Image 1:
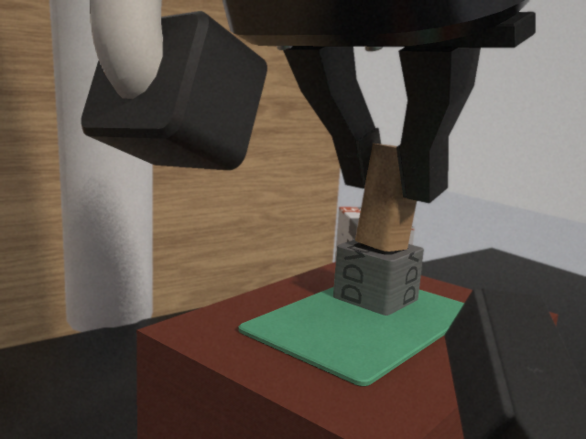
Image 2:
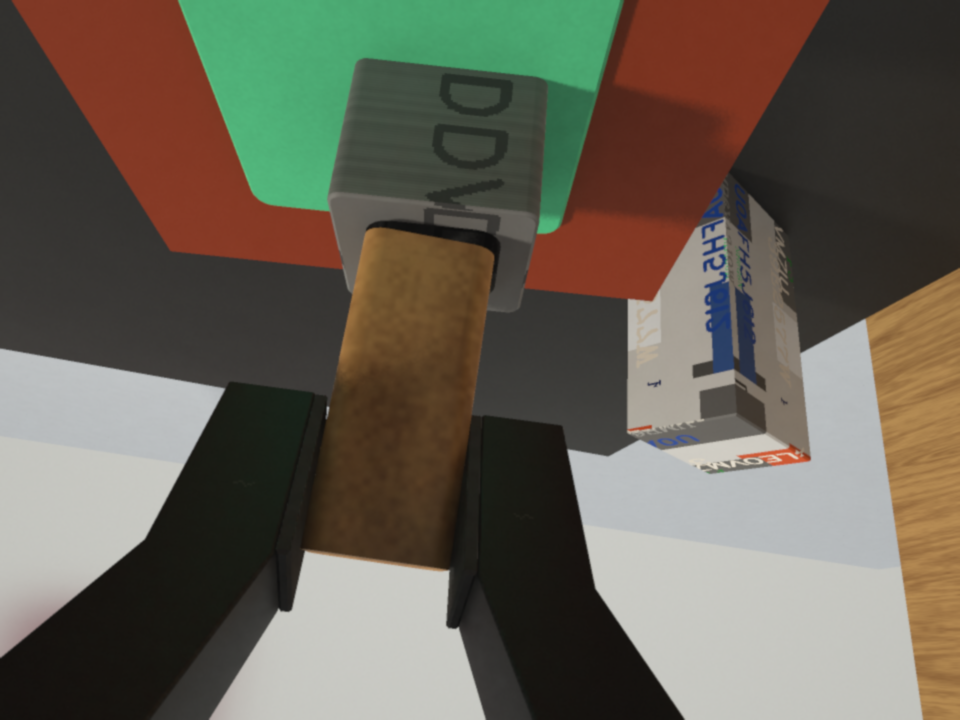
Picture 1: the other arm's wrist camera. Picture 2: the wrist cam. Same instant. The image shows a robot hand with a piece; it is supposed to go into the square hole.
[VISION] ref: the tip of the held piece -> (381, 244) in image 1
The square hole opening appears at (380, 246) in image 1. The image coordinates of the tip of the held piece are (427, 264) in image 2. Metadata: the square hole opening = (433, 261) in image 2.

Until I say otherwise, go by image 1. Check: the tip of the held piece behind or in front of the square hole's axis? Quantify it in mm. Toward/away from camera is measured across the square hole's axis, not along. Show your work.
Image 1: tip at (381, 244), square hole at (380, 246)
Image 2: tip at (427, 264), square hole at (433, 261)
Let g be the gap along the axis, d the offset away from image 1's camera, and s the offset to the right in image 1
s ≈ 0.1 mm
In image 1 it looks 0.7 mm out along the axis: 0.96 g + 0.27 d = 0.7
In image 2 it looks -0.7 mm across the axis (right is positive): 0.56 d - 0.83 s = -0.7
Solving: g = 1.0 mm, d = -1.1 mm
Final answer: in front, 1.1 mm
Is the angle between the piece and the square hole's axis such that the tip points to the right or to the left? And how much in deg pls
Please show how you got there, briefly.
Tip at (381, 244)
30 mm back along its center line: (397, 161)
If it were straight, that would be at (389, 161)
The difference has a component of 7.6 px to the right
At about 2.93 px/mm, that's 7.6 / 2.93 = 2.6 mm
Its back end leans asin(2.6 / 30) = 5° that way, so its tip points to the left
Final answer: left, 5°
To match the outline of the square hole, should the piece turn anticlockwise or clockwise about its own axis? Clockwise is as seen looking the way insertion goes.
anticlockwise
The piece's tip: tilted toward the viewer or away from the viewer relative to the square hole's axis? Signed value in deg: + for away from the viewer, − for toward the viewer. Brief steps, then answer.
If it were straight, the piece would be seen about 74° from end-on
It's seen about 78° from end-on
Its back end leans 78 - 74 = 4° away from the viewer, so its tip points toward the viewer
Final answer: -4
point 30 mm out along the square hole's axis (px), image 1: (389, 163)
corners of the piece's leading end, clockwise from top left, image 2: (364, 224), (497, 249), (479, 298), (366, 278)
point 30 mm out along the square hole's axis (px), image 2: (401, 503)
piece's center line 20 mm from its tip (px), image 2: (399, 424)
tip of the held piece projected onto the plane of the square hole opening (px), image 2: (428, 256)
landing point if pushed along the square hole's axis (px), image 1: (380, 247)
